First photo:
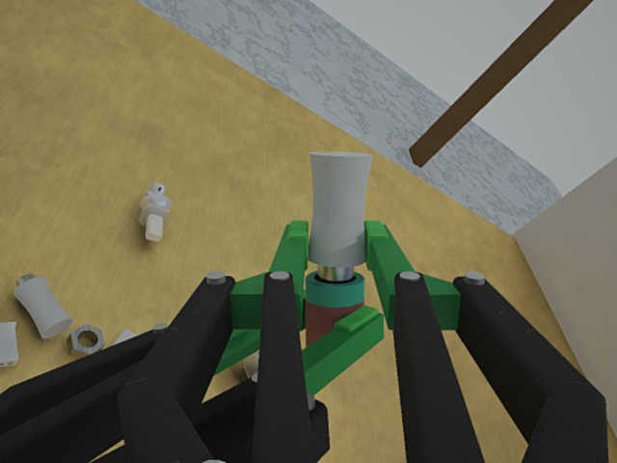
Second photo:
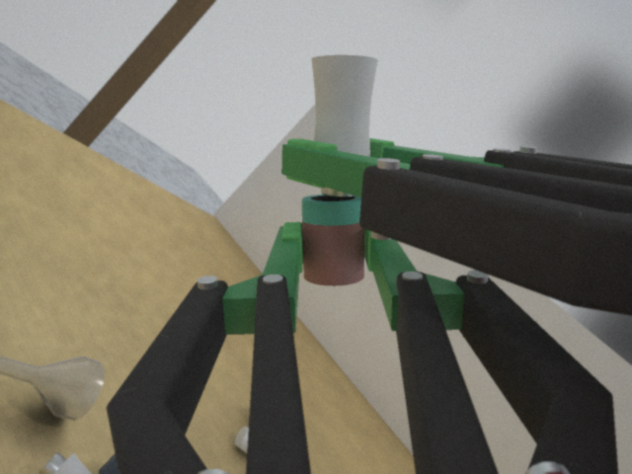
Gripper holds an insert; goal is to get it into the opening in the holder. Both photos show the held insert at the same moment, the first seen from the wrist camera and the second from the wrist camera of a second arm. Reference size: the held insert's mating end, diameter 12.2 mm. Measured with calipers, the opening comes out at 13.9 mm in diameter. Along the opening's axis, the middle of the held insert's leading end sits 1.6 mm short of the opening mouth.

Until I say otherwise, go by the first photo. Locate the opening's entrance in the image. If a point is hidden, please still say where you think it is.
(335, 277)
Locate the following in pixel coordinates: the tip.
(335, 275)
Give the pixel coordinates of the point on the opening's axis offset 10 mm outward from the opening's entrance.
(335, 248)
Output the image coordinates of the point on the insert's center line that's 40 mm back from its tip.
(340, 154)
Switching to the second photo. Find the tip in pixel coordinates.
(339, 193)
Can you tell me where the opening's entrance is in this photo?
(332, 197)
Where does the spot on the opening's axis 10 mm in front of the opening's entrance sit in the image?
(332, 166)
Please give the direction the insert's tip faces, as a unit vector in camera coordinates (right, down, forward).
[-0.02, 0.97, 0.23]
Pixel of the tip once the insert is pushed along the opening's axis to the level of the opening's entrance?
(339, 198)
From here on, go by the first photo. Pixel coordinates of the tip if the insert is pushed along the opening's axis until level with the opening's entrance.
(335, 279)
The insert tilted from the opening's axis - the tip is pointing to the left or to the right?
Left
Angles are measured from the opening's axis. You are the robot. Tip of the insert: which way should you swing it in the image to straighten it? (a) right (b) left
a
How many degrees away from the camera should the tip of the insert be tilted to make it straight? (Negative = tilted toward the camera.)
-2°
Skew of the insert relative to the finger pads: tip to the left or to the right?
Left
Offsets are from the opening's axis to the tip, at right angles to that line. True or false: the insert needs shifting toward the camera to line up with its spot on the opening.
False
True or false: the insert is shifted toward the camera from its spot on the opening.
True
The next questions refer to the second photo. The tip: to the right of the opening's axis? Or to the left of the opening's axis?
Right
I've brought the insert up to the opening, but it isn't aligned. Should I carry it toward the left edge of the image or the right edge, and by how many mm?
The left edge, 2.2 mm
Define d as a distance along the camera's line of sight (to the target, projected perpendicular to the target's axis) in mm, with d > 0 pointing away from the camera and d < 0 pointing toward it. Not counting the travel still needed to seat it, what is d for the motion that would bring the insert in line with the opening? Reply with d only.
2.2
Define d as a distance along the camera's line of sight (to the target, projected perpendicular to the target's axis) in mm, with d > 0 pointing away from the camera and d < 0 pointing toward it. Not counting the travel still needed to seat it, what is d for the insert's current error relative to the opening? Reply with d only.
-2.2
